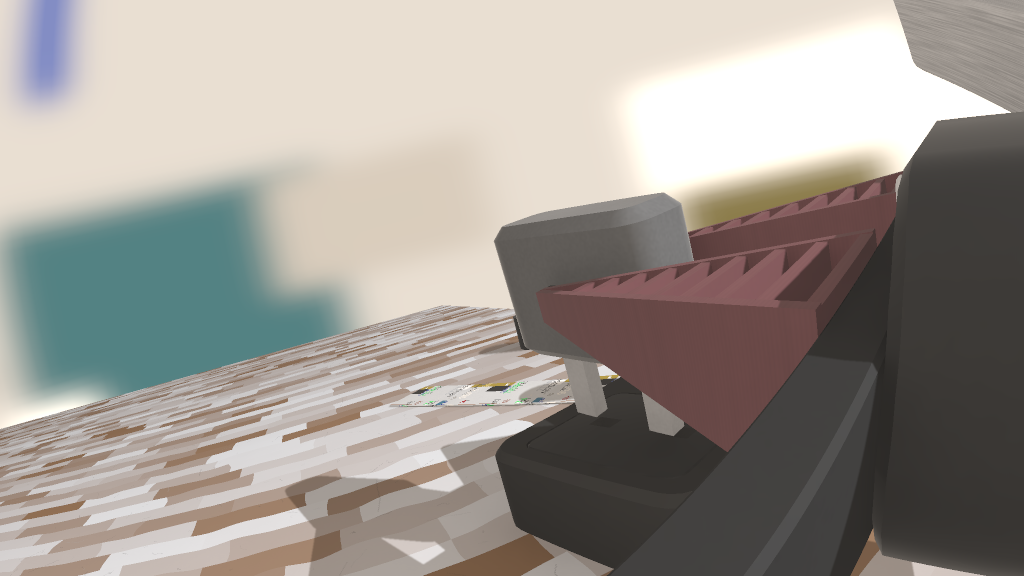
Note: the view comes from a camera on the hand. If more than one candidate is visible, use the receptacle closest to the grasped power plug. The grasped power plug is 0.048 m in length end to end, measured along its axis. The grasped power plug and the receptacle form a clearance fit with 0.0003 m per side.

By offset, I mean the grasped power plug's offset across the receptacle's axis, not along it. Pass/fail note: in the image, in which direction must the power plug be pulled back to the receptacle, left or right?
Right
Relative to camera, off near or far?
Near
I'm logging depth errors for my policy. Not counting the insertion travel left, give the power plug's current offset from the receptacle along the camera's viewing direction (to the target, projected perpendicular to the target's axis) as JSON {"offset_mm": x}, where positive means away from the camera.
{"offset_mm": -2}
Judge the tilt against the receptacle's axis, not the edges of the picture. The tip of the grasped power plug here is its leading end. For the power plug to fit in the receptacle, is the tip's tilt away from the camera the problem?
Yes
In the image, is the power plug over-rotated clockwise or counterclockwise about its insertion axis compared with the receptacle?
clockwise
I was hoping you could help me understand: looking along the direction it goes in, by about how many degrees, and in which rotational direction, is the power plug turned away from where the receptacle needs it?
2° clockwise
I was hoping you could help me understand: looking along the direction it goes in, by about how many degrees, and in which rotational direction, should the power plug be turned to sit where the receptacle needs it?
2° counterclockwise
